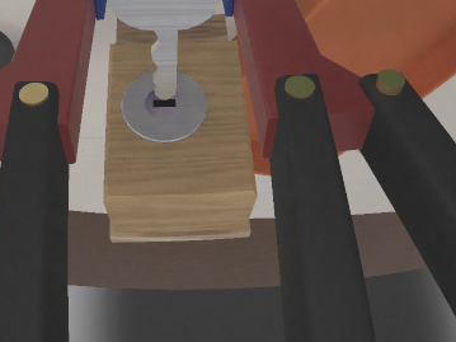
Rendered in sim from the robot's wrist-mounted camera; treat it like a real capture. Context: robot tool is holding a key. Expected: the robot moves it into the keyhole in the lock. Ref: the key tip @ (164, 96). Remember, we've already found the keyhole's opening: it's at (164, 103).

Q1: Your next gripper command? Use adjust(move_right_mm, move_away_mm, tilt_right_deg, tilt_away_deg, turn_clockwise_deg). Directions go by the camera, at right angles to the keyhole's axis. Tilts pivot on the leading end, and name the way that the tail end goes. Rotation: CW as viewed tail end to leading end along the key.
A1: adjust(0.0, 8.1, -1, -2, 0)
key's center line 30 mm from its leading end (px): (164, 29)
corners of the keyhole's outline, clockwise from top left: (153, 99), (175, 99), (175, 106), (153, 107)
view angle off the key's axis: 34 degrees
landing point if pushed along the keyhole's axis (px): (165, 124)
